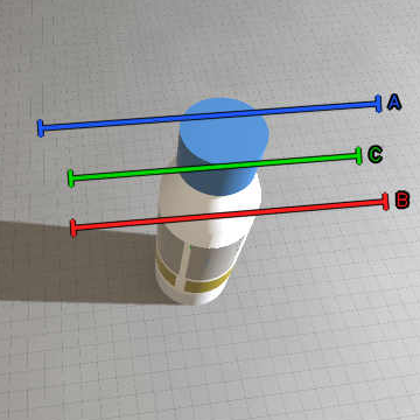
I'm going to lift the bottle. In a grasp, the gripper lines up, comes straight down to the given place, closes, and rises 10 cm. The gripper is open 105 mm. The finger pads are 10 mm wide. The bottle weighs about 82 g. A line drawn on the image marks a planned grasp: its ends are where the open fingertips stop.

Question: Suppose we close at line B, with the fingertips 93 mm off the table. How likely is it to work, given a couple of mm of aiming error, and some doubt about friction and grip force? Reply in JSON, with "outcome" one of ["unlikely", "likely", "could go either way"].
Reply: {"outcome": "unlikely"}
